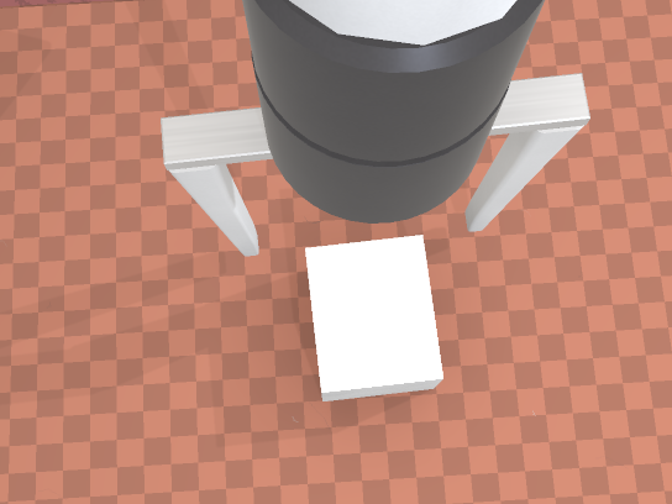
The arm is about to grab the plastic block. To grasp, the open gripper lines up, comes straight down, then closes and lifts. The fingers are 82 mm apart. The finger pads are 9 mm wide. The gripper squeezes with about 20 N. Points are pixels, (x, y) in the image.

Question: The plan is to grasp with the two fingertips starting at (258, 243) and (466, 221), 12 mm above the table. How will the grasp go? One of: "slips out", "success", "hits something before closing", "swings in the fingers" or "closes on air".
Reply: closes on air
